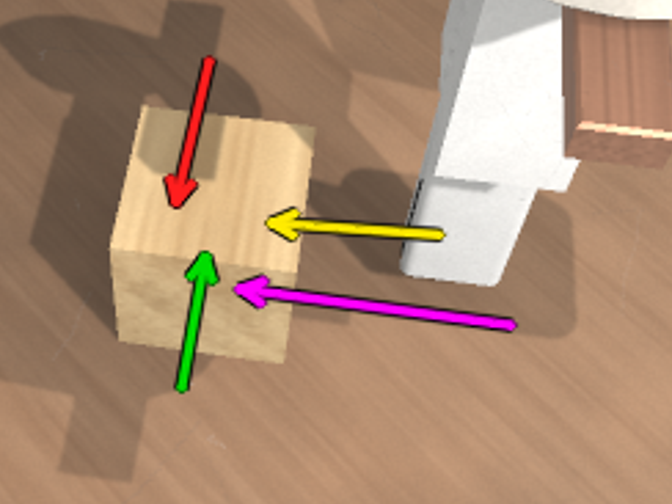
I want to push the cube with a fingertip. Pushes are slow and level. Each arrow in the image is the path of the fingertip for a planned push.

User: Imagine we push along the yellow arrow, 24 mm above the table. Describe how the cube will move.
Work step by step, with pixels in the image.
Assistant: The push goes from (439, 234) to (272, 223).
In the image, it goes mostly left.
The center of mass is at (214, 237). Projected to the push's height, it's at (214, 220).
The push's line passes through the center of mass.
Pushing left, through the center of mass, slides it with almost no turn.
Answer: It slides along with almost no turn.
